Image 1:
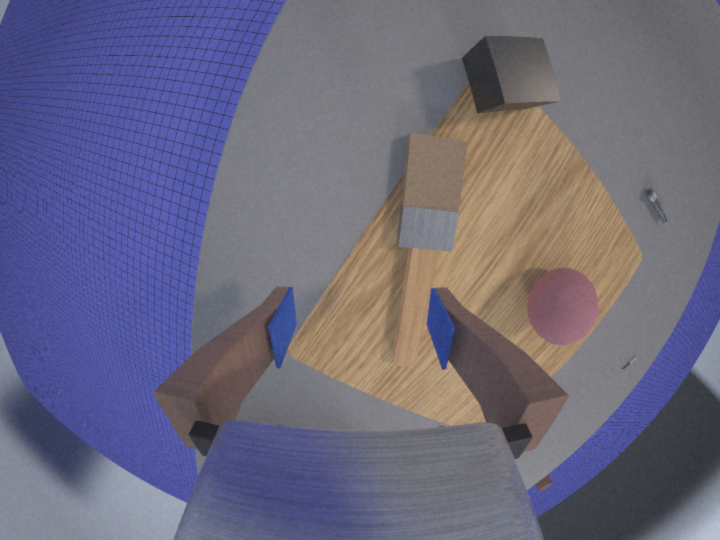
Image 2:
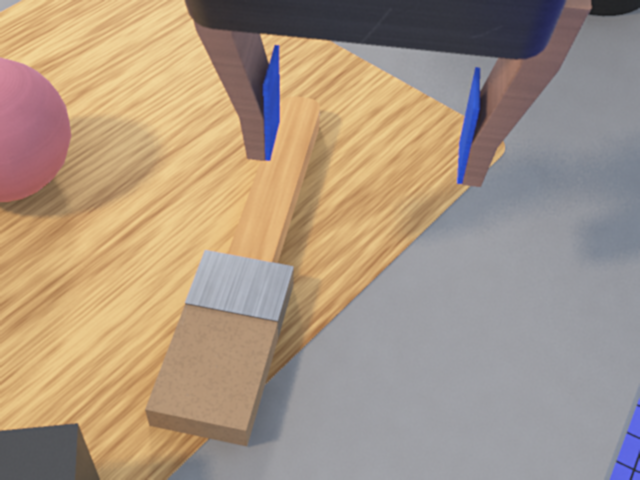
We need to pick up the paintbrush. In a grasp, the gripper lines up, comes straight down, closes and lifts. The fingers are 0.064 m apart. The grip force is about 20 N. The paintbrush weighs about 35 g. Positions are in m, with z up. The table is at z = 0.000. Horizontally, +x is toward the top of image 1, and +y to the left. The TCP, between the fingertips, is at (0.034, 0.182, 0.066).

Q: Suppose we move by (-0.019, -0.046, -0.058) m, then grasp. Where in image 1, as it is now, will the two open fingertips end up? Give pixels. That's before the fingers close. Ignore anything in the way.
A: (381, 289) and (469, 289)

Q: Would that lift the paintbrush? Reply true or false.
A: true
